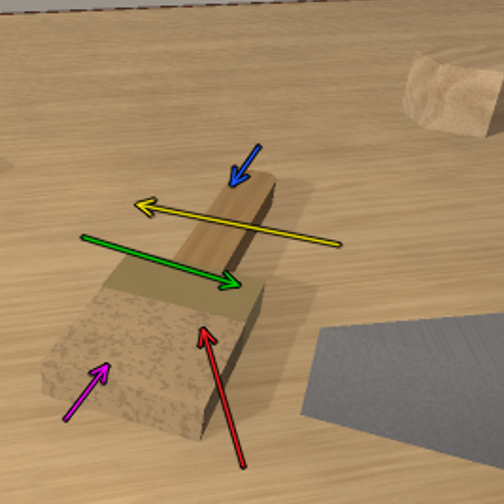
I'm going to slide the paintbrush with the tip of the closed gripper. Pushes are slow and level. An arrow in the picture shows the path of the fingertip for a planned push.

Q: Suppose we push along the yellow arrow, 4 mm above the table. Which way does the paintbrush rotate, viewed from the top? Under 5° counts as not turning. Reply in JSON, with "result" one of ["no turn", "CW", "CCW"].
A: {"result": "CCW"}
